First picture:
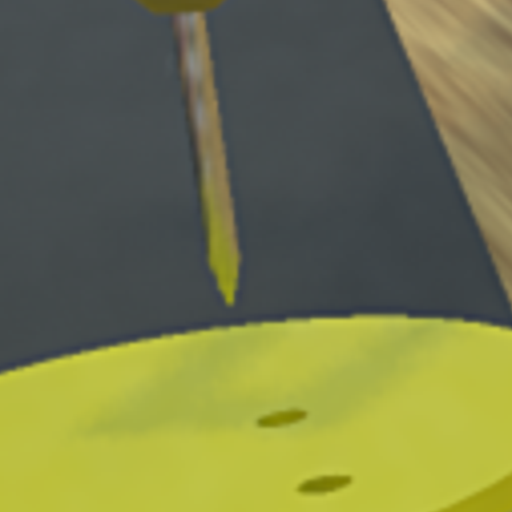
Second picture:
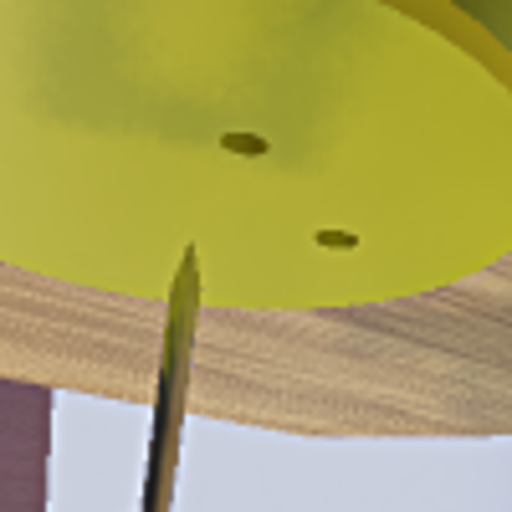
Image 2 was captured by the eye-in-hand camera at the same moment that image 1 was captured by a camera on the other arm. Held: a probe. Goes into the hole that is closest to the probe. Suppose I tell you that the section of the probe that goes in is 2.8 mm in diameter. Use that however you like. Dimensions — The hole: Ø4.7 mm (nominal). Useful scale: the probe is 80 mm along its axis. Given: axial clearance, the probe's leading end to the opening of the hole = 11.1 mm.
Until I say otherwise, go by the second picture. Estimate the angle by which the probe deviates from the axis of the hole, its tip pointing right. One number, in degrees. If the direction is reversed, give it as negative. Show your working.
Tip at (191, 244)
20 mm back along its center line: (164, 449)
If it were straight, that would be at (156, 448)
The difference has a component of 8.2 px right
At about 10.96 px/mm, that's 8.2 / 10.96 = 0.7 mm
Its back end leans asin(0.7 / 20) = 2° that way, so its tip points left
=> -2

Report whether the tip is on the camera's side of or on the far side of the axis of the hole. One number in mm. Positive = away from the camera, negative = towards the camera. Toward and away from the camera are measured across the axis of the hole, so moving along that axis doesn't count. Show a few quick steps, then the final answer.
The second picture: tip at (191, 244), hole at (244, 143)
The first picture: tip at (230, 304), hole at (282, 418)
Let g be the gap along the axis, d the offset away from the second picture's camera, and s the offset to the right in the second picture
s ≈ -3.2 mm
In the second picture it looks 9.6 mm out along the axis: 0.9 g + 0.44 d = 9.6
In the first picture it looks 11.2 mm out along the axis: 0.96 g - 0.26 d - 0.13 s = 11.2
Solving: g = 11.0 mm, d = -0.7 mm
=> -0.7
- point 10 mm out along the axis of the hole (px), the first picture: (262, 316)
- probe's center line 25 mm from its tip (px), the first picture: (190, 36)
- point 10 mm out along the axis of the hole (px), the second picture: (227, 242)
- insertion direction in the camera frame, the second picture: [0.17, -0.97, 0.16]
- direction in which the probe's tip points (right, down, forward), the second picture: [0.13, -0.97, 0.18]
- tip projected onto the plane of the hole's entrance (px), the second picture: (210, 134)
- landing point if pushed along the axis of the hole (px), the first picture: (252, 417)

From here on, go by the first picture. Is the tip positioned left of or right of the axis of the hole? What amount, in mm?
left, 2.6 mm

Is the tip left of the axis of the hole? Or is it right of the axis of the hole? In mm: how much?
left, 2.6 mm

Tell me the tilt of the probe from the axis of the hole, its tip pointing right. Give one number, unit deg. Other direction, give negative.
-2

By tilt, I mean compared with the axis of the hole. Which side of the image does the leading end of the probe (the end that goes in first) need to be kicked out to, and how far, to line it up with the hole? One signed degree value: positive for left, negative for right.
-2°
